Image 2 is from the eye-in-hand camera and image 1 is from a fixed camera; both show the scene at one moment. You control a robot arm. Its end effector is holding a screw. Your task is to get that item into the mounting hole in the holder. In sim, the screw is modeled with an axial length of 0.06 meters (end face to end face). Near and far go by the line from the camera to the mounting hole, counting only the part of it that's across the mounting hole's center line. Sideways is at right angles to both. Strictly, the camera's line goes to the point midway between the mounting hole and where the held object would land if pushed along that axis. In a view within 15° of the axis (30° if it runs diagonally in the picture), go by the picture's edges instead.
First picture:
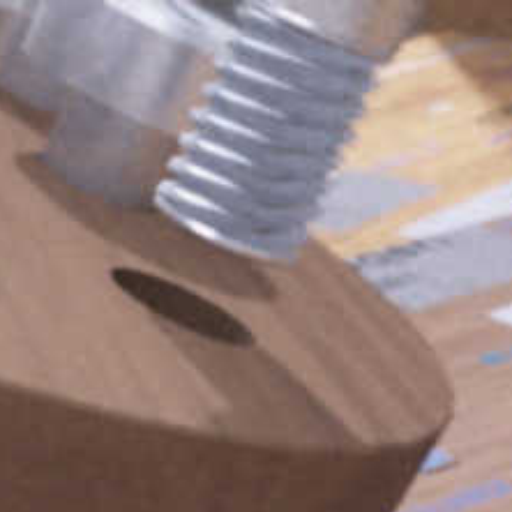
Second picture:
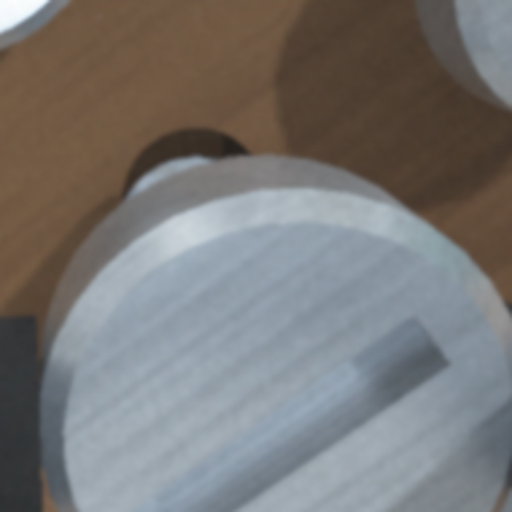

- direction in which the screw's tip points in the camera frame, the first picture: [-0.35, 0.84, 0.42]
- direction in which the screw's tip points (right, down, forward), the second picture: [0.01, -0.23, 0.97]

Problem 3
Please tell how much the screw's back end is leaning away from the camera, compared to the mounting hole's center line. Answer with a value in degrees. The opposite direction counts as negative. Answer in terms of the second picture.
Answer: -3

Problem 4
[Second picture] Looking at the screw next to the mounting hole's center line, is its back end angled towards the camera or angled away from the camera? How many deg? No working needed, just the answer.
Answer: 3 degrees towards

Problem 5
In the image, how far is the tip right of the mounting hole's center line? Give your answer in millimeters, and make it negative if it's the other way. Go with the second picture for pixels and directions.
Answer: -2.4

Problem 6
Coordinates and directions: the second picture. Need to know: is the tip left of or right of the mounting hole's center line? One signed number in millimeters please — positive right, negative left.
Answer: -2.4
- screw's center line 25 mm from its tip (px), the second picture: (218, 288)
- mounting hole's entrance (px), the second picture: (193, 197)
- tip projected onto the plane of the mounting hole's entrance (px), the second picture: (178, 204)
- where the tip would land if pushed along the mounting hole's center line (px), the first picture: (184, 311)
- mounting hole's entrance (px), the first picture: (183, 306)
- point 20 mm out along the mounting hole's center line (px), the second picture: (219, 241)
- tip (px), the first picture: (223, 234)
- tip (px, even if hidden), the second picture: (190, 227)

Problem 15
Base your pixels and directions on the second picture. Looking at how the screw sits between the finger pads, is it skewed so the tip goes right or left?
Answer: right
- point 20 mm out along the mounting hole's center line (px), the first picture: (257, 161)
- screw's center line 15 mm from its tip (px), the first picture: (276, 119)

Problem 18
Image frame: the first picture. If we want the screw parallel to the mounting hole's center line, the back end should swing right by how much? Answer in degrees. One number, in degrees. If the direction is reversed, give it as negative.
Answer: 3

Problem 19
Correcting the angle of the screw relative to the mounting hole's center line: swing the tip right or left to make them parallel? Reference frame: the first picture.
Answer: left
